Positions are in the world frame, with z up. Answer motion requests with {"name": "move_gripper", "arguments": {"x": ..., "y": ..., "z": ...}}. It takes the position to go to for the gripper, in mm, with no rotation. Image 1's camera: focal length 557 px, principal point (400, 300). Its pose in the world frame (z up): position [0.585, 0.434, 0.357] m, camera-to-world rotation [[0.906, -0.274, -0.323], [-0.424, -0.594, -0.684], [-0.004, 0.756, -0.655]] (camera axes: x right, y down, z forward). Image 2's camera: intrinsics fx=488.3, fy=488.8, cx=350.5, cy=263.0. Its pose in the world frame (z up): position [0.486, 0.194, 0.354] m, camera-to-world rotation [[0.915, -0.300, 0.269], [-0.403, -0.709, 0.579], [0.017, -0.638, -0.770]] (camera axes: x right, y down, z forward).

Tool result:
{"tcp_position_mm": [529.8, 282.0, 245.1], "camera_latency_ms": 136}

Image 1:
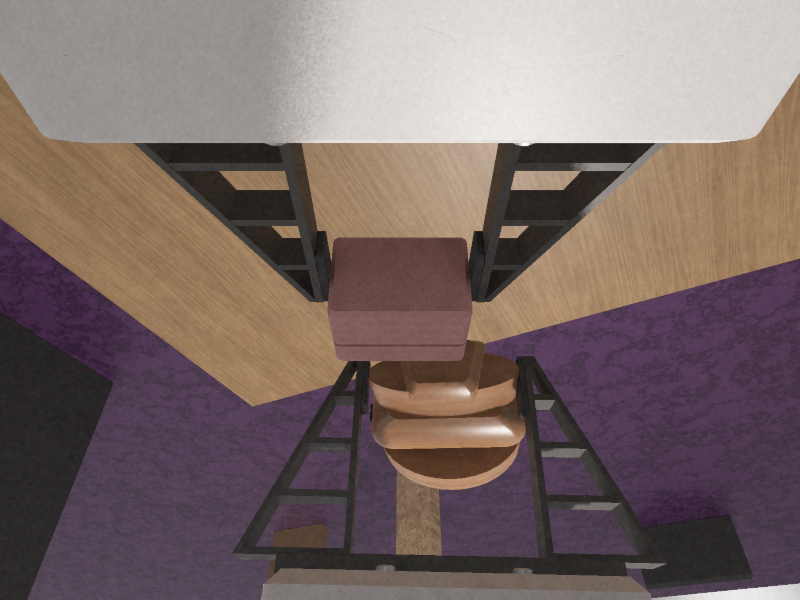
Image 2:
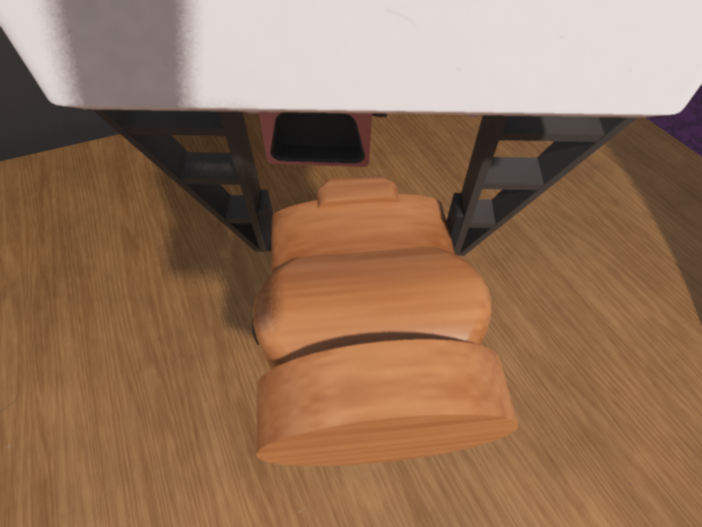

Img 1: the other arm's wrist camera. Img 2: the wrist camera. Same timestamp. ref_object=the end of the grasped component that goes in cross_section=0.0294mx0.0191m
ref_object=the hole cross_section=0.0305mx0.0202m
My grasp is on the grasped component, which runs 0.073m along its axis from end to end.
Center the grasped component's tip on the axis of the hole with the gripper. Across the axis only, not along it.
{"name": "move_gripper", "arguments": {"x": 518.0, "y": 287.6, "z": 244.5}}
